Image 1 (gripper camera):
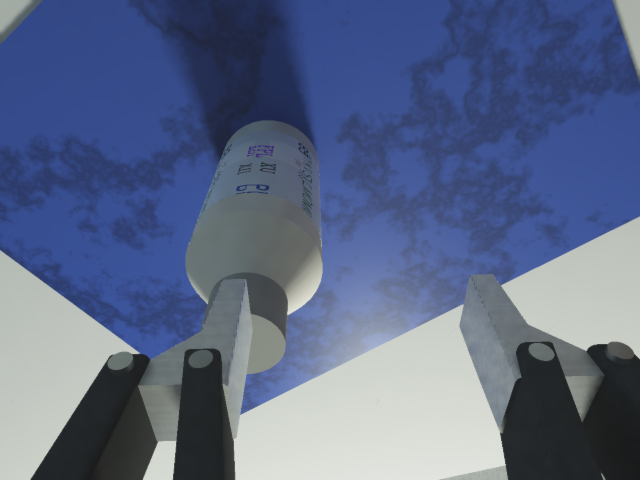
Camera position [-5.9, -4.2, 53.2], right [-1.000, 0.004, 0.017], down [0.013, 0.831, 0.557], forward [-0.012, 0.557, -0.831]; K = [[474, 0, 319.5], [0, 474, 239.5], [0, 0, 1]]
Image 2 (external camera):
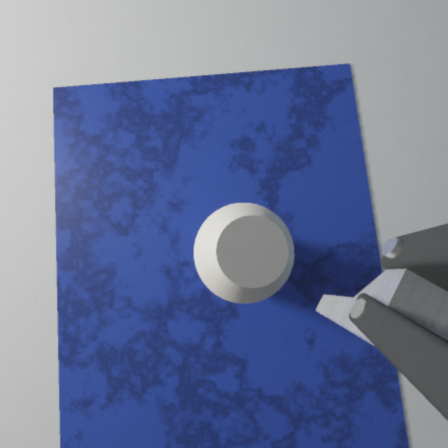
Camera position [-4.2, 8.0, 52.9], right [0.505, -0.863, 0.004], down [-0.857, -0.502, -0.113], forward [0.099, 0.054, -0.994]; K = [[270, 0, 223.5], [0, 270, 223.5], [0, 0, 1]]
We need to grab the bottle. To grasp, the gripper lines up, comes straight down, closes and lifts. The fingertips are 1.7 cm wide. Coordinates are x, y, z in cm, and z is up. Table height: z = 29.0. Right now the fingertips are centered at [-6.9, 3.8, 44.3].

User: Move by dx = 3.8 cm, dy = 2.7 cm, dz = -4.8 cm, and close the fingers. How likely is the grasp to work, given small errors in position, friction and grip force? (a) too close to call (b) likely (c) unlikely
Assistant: b

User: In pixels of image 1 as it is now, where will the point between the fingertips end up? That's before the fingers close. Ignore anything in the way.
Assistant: [239, 274]

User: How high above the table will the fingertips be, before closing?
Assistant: 10.5 cm
